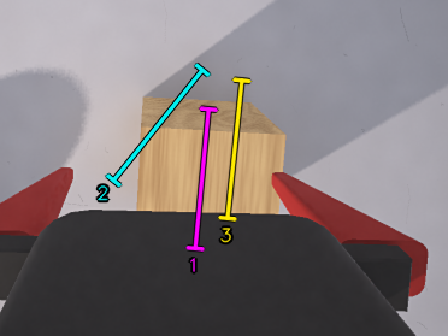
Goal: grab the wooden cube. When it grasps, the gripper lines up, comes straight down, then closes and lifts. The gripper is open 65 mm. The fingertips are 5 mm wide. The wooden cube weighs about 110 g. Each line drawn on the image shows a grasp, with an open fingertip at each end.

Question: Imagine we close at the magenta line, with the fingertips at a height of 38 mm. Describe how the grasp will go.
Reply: It's held firmly, and lifts cleanly.
